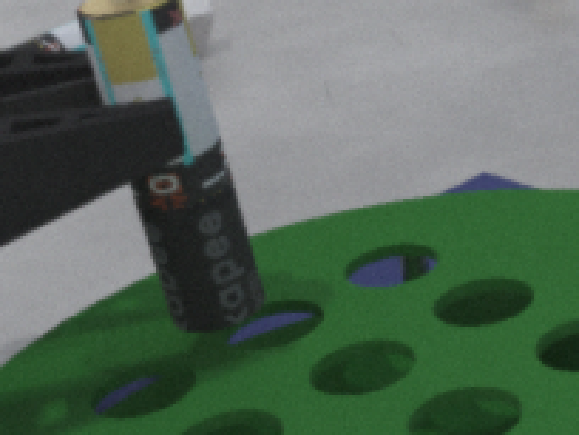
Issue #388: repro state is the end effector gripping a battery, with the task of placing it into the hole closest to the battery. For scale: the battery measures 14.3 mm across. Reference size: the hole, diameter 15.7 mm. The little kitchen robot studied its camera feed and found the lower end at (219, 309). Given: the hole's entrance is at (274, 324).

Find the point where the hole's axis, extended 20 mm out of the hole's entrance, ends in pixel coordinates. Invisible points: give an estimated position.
(246, 207)
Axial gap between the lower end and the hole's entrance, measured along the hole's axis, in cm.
0.62 cm
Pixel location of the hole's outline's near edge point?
(280, 346)
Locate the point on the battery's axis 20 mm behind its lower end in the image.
(184, 191)
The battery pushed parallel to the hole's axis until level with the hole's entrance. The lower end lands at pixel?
(228, 345)
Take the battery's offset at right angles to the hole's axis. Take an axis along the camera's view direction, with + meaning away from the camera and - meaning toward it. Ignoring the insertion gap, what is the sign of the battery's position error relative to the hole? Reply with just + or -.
-
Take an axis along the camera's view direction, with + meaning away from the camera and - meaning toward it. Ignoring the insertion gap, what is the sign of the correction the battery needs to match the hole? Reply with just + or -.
+
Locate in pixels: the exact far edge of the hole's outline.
(268, 303)
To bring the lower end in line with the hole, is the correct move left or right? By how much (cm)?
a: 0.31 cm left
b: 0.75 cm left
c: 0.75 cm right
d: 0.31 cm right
c
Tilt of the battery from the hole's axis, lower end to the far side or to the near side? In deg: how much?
1.6° to the far side
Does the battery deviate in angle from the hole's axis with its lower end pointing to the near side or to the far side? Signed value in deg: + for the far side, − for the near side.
1.6
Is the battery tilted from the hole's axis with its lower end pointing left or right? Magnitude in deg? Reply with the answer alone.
2.1° right
